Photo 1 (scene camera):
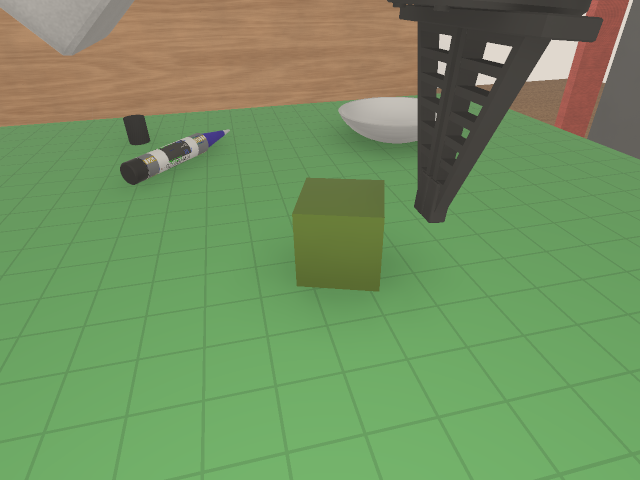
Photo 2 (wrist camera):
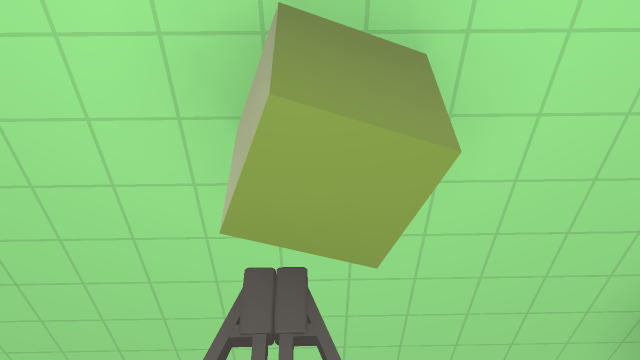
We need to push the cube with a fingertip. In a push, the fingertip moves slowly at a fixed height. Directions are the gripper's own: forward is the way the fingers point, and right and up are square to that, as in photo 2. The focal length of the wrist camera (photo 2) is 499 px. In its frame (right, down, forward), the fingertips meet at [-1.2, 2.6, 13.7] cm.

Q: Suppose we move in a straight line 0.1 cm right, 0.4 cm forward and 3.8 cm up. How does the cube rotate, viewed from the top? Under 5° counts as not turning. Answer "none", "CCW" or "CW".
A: CW

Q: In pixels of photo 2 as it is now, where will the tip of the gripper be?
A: [273, 168]

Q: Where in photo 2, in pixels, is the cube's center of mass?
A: [328, 138]
